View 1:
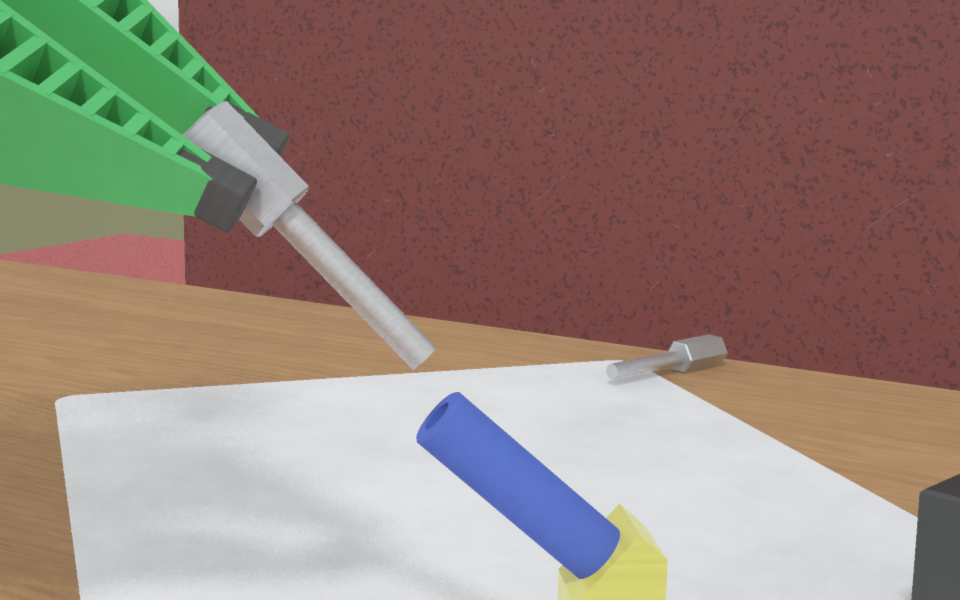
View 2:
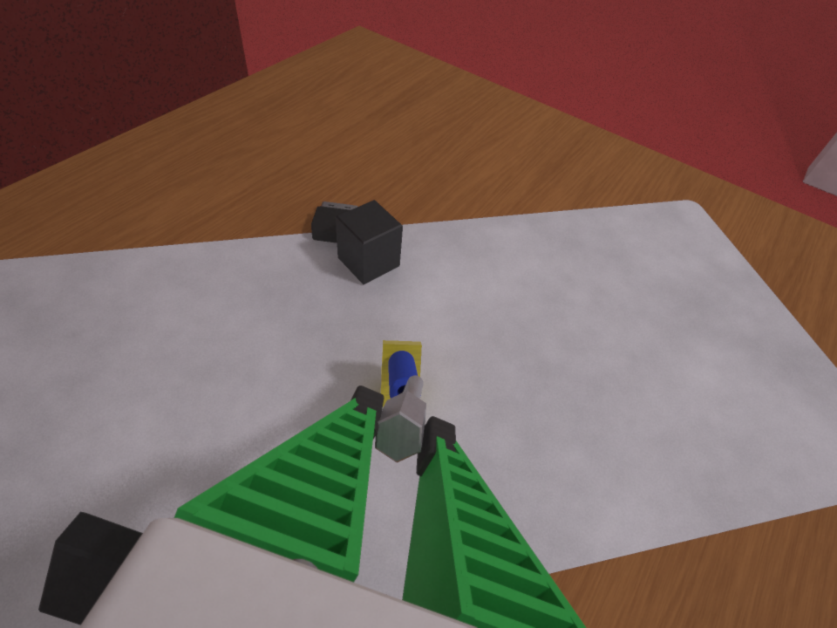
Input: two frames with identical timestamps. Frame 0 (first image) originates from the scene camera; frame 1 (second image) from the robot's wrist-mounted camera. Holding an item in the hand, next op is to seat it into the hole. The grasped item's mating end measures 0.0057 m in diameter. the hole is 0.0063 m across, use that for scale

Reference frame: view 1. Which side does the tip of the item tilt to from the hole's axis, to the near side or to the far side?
near side
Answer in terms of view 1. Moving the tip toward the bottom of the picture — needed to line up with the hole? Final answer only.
yes
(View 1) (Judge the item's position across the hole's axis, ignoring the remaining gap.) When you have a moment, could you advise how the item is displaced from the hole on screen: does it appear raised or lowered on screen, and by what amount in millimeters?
Raised, 6.4 mm
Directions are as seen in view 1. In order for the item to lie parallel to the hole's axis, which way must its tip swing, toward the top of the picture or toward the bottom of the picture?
up
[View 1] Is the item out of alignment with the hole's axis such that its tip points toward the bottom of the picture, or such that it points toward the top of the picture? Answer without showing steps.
down
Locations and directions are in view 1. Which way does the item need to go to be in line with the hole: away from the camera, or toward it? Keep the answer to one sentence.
It needs to go away from the camera.
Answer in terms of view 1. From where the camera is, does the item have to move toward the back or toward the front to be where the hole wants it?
back
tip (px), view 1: (424, 358)
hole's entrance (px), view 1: (436, 416)
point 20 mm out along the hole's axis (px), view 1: (354, 345)
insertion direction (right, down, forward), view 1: [0.73, 0.65, 0.22]
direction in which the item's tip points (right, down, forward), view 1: [0.69, 0.72, 0.08]
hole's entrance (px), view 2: (405, 393)
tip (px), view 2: (415, 383)
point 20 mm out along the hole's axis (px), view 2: (407, 412)
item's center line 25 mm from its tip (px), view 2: (409, 402)
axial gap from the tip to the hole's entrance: 9.5 mm
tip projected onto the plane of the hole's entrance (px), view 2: (413, 375)
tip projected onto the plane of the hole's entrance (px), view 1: (463, 392)
